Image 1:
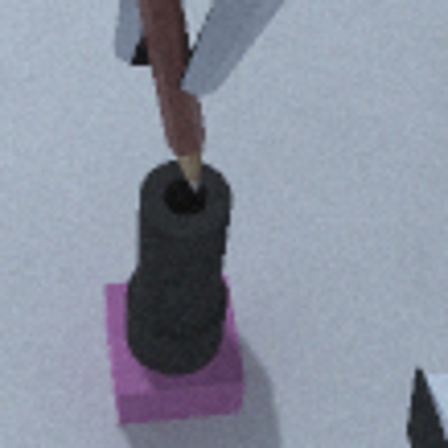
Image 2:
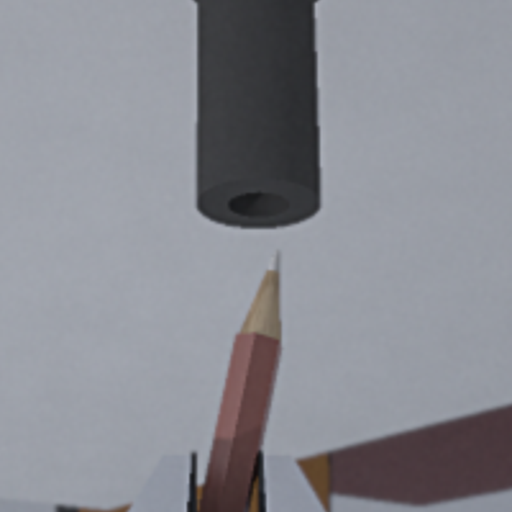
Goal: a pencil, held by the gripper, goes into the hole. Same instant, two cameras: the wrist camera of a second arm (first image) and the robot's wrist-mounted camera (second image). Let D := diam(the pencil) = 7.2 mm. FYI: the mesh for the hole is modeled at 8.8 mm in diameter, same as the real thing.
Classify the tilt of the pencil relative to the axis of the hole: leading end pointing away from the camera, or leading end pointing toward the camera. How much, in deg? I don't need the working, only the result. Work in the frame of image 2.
Away, 1°
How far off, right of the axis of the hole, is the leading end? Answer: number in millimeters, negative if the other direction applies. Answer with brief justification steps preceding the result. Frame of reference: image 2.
Leading end at (277, 251), hole at (258, 205)
Gap along the axis ≈ 6.4 mm
Pushed straight in, it lands at (277, 209)
Its miss has a component of 18.5 px right
Scale that way ≈ 7.01 px/mm
Offset = 18.5 / 7.01 = 2.6 mm
Final answer: +2.6
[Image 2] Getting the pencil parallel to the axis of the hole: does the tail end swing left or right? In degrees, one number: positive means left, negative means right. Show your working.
Leading end at (277, 251)
30 mm back along its center line: (235, 453)
If it were straight, that would be at (279, 458)
The difference has a component of 43.9 px left
At about 7.38 px/mm, that's 43.9 / 7.38 = 5.9 mm
Its tail end leans asin(5.9 / 30) = 11° that way, so its leading end points right
Final answer: -11
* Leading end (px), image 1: (195, 190)
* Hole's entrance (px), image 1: (185, 197)
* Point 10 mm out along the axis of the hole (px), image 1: (188, 167)
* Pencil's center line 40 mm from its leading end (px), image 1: (167, 39)
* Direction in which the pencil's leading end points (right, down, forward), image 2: [0.20, -0.97, 0.13]
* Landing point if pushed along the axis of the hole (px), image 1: (194, 209)
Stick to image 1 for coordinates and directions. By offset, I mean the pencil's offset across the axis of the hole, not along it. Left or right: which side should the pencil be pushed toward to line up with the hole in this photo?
left
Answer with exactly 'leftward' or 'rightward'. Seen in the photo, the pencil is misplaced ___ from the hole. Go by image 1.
rightward
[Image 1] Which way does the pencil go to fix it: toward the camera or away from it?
Away from the camera, 2.6 mm.
